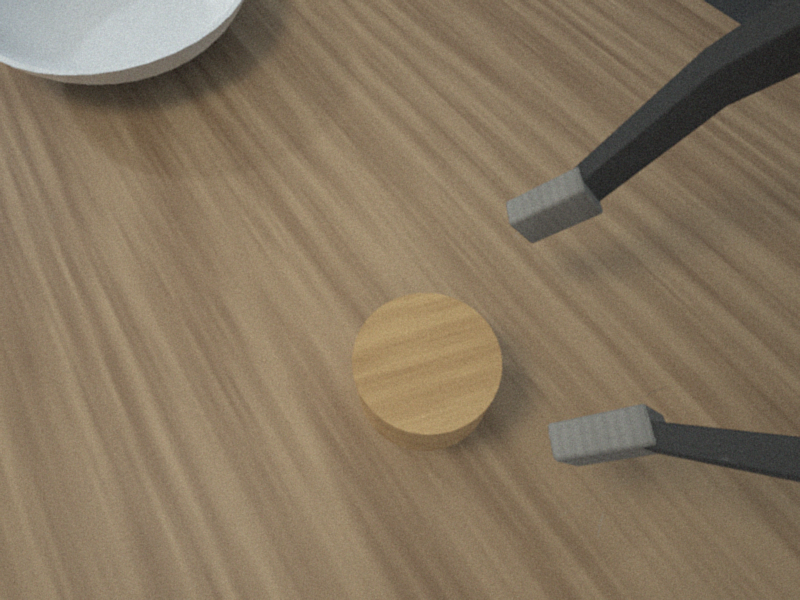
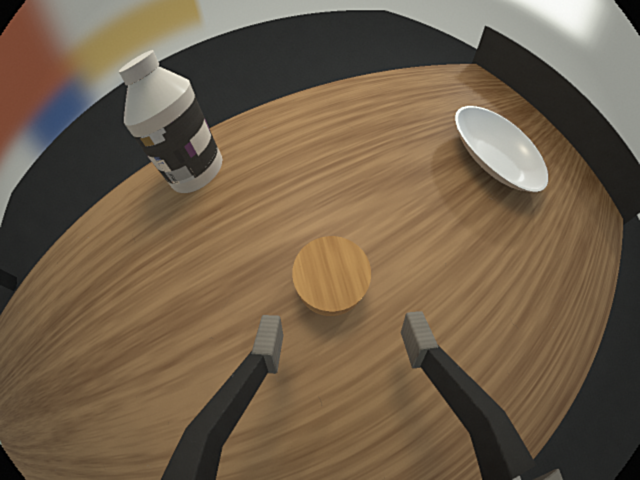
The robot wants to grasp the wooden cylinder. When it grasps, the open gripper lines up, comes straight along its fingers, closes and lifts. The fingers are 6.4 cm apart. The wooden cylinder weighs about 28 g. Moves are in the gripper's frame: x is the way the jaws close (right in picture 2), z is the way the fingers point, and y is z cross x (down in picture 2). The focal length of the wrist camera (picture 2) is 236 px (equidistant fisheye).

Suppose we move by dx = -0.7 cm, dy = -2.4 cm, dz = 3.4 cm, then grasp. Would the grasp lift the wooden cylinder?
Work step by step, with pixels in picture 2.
Open fingertips: (274, 254) and (383, 253)
Their height above the table: 3.5 cm
Way in: clear.
Between the pads: nothing. They close 0.6 cm to the side of it.
Answer: No.

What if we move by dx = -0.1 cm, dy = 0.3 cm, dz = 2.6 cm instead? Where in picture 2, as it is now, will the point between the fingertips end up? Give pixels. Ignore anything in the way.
(339, 299)
